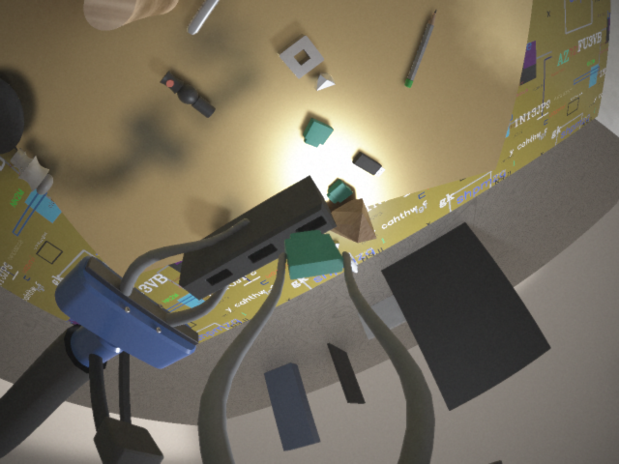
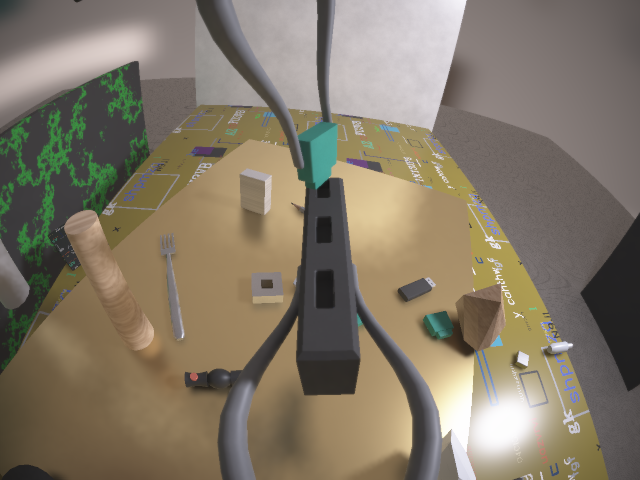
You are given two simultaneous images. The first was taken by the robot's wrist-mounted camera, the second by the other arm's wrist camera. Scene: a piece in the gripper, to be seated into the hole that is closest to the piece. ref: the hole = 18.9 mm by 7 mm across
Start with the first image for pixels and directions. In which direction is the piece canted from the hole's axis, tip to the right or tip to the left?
Left

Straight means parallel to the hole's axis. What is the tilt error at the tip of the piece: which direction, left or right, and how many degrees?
Left, 2.3°

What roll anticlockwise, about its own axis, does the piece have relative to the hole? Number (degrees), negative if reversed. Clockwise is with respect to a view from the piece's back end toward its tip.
-29.1

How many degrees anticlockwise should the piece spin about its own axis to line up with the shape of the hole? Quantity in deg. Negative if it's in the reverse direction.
29.1

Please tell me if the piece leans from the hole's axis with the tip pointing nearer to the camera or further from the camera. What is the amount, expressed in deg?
0.8 degrees further

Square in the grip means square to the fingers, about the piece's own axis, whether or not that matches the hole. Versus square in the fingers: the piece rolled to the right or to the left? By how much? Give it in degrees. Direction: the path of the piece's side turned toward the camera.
2.4 degrees right

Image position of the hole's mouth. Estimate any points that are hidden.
(310, 226)

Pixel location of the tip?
(304, 235)

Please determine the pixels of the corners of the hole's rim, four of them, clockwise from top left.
(294, 230), (321, 215), (326, 223), (300, 237)

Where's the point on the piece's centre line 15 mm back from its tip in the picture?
(310, 252)

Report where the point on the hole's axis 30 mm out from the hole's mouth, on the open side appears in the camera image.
(321, 260)

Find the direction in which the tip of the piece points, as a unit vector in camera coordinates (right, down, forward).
[-0.23, -0.59, 0.77]

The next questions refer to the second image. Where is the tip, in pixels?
(318, 181)

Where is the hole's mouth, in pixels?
(323, 187)

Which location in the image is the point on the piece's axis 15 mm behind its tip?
(317, 155)

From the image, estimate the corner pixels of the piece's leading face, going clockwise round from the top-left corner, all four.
(305, 187), (321, 173), (331, 175), (315, 189)

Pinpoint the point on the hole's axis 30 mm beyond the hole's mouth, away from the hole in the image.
(321, 139)

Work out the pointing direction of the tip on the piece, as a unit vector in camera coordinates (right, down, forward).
[0.04, 0.77, 0.64]

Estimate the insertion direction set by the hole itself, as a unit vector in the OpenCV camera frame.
[0.04, 0.74, 0.67]

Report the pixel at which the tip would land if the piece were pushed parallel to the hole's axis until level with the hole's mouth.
(319, 192)

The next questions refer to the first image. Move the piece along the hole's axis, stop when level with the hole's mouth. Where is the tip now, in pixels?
(302, 228)
